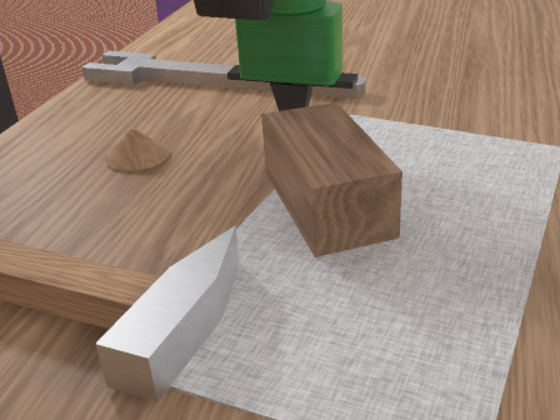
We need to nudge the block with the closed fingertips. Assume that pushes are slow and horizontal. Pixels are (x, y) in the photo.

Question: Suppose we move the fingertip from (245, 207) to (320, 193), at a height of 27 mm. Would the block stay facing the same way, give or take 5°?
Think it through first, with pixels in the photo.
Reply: In the photo, it goes mostly right.
The center of mass is at (326, 172).
The push's line passes below the center of mass.
Pushing right, below the center of mass, turns it counterclockwise.
Answer: No
